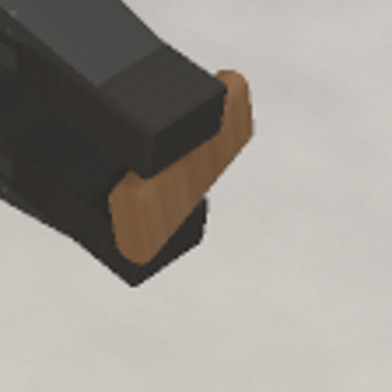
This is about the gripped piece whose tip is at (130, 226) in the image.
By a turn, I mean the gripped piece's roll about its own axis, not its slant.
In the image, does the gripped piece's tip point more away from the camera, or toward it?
toward
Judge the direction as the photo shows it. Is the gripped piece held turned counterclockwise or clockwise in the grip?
counterclockwise
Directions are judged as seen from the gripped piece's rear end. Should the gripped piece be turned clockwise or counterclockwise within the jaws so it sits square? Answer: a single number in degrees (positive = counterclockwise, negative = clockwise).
+15.7
